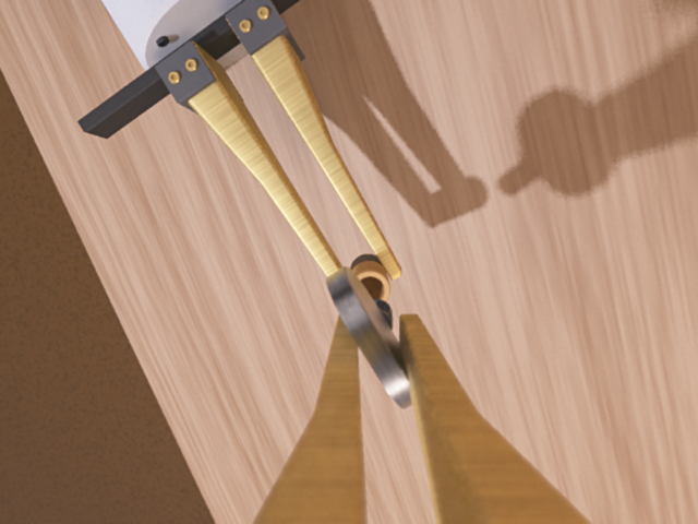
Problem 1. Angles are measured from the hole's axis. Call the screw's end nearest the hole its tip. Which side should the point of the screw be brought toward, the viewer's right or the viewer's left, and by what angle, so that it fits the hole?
The viewer's left, 3°

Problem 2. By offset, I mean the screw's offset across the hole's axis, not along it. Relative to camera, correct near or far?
Near

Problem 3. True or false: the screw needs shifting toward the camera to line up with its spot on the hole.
True

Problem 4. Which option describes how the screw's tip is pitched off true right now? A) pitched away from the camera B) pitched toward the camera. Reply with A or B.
A

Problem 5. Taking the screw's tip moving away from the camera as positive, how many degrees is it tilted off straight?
10°

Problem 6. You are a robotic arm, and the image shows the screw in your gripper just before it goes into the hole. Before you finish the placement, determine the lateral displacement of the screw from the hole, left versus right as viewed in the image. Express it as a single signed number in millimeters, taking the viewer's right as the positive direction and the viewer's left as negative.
+2 mm
